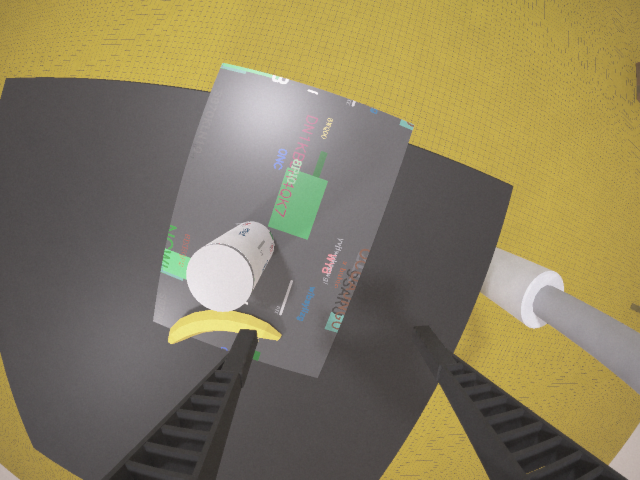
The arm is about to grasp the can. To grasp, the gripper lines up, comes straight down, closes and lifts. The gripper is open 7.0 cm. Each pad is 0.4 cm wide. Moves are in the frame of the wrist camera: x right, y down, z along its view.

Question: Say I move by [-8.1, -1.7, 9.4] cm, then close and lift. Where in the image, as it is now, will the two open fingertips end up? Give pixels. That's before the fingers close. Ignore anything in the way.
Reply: [181, 272] and [267, 273]

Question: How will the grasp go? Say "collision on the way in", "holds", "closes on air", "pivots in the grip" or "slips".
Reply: holds

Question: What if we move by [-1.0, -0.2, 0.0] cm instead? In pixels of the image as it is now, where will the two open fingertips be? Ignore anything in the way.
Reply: [235, 330] and [390, 329]
